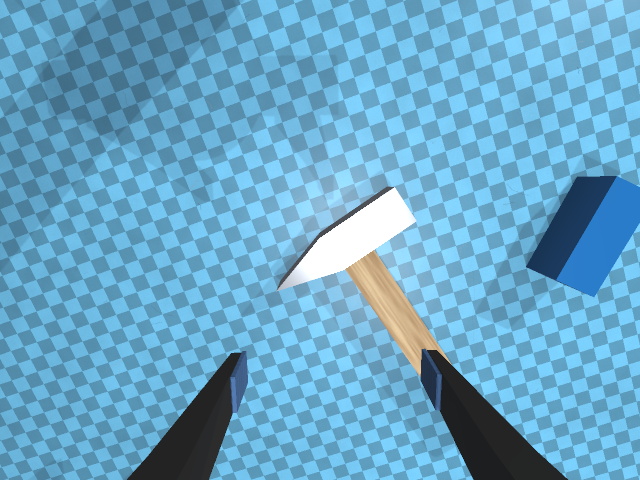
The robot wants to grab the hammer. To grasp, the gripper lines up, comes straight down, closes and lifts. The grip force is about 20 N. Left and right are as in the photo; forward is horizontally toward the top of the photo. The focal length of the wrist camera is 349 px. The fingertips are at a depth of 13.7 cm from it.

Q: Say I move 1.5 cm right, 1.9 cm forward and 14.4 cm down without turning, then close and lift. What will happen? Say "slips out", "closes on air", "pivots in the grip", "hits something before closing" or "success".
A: hits something before closing

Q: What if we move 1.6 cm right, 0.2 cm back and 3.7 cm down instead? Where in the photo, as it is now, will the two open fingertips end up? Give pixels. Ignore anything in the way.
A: [294, 331] and [431, 329]

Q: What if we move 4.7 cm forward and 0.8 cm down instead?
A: [247, 244] and [420, 242]

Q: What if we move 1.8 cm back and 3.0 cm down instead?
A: [261, 368] and [401, 367]

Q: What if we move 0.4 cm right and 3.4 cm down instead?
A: [270, 329] and [409, 328]
